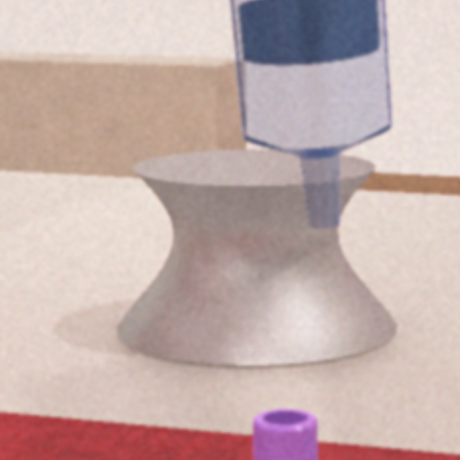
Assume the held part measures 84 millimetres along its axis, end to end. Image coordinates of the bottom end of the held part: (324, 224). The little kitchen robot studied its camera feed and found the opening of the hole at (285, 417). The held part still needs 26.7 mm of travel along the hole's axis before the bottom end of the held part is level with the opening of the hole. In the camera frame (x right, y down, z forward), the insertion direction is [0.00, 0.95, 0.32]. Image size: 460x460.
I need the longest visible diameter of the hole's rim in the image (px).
46
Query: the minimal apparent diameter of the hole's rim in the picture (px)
14
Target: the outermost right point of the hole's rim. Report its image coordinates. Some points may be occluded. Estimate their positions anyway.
(308, 417)
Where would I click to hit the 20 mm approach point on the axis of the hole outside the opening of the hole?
(284, 272)
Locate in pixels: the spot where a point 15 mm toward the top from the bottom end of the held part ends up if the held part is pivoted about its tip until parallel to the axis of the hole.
(325, 104)
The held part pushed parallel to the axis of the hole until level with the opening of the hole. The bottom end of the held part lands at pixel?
(324, 422)
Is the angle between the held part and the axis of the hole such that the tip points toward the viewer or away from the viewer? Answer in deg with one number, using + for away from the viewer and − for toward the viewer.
6
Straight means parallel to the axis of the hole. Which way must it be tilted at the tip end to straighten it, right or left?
left
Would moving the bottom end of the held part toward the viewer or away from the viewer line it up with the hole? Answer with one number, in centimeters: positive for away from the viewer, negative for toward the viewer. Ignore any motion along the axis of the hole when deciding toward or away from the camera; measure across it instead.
0.22
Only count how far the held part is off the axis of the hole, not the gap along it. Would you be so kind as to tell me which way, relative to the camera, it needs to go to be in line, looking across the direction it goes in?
Away from the camera
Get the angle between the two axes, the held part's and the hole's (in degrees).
7
